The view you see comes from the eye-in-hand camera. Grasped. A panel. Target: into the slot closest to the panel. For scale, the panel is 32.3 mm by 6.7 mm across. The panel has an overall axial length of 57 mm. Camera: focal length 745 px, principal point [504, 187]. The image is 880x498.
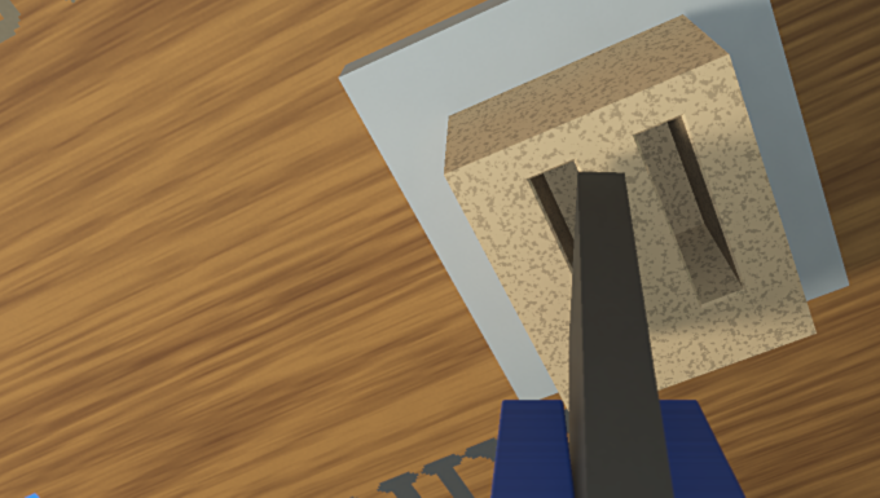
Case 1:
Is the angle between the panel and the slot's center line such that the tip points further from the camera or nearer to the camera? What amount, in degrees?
0 deg
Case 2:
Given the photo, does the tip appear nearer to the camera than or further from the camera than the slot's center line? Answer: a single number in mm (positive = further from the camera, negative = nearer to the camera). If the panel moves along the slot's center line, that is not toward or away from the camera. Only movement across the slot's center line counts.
0
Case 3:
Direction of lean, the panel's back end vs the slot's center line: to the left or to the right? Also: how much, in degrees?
left, 7 deg
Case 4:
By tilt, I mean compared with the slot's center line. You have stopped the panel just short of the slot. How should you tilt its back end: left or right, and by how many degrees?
Right, 7°
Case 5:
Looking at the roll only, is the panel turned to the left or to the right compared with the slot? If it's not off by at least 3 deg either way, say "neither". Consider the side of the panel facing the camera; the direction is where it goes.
right
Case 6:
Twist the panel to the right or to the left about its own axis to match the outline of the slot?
left
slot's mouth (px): [591, 257]
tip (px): [594, 265]
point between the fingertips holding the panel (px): [597, 440]
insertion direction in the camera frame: [-0.04, -0.43, 0.90]
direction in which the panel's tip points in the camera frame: [0.07, -0.46, 0.88]
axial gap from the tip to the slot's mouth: 3 mm
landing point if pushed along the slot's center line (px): [592, 257]
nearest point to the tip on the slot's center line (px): [593, 265]
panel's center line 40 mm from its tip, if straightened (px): [651, 465]
